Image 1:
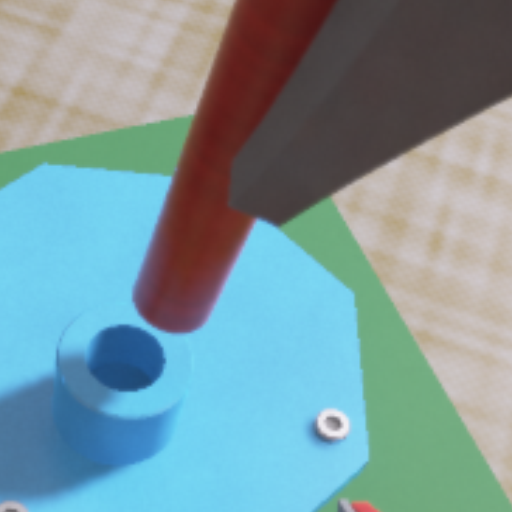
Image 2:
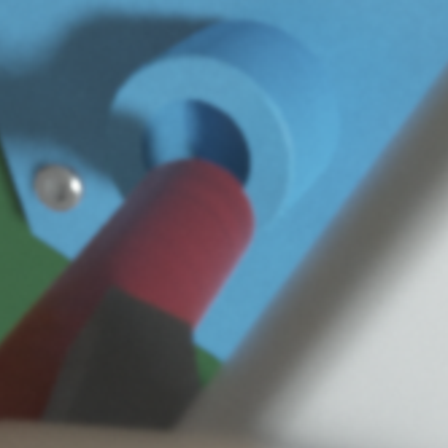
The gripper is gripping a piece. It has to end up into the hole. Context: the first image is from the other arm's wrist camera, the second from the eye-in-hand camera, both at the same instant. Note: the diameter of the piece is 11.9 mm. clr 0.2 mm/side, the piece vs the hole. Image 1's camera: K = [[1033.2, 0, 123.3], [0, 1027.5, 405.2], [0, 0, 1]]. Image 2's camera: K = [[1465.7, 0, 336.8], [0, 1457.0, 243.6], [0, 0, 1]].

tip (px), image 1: [172, 299]
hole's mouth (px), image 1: [125, 357]
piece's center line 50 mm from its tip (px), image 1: [287, 24]
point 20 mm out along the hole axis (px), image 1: [140, 279]
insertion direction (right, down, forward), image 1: [-0.10, 0.50, 0.86]
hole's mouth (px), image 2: [195, 155]
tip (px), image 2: [194, 216]
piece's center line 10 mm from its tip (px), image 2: [159, 262]
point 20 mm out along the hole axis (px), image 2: [111, 223]
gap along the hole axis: 13.7 mm
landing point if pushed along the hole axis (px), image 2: [245, 170]
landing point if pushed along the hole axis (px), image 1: [160, 350]
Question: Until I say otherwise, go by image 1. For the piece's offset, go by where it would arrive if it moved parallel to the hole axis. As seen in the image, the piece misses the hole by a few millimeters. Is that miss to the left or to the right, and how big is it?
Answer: To the right, 5.0 mm
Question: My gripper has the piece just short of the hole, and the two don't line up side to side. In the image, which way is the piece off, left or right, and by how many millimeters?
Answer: Right, 5.0 mm
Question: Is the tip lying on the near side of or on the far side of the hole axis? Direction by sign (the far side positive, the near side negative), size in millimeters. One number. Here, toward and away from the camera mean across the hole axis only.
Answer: 2.6
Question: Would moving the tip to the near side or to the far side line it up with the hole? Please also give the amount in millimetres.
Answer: near side, 2.6 mm
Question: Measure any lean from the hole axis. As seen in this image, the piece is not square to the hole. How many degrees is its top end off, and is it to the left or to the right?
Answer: 6 degrees, to the right
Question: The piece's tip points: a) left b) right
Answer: a
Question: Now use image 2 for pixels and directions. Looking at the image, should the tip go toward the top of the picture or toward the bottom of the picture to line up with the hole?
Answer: up
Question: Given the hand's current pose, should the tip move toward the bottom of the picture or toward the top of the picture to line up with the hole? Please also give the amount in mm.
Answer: up, 1.0 mm
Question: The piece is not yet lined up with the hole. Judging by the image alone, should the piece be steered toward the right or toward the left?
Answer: Toward the left
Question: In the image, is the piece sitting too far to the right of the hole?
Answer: Yes
